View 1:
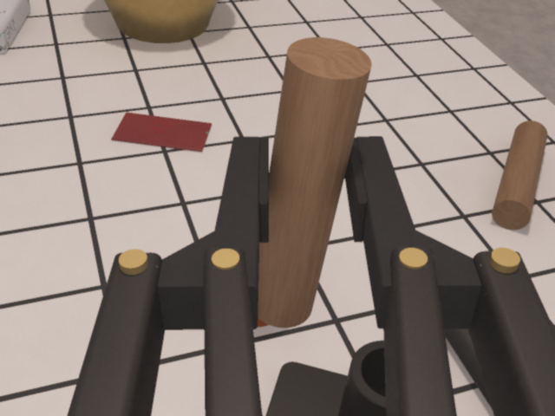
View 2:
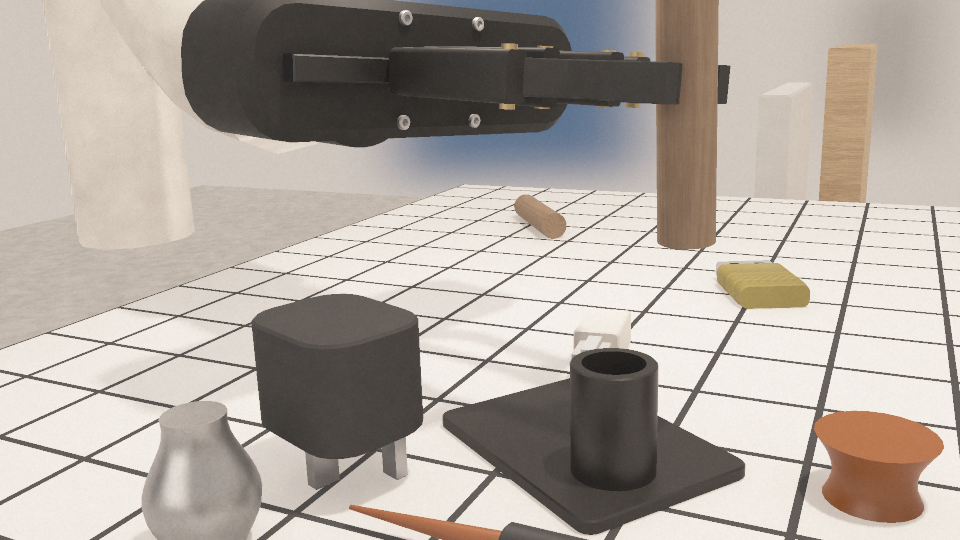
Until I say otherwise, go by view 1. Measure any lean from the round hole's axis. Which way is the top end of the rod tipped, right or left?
It's tipped right.

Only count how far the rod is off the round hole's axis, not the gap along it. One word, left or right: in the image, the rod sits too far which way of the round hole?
left
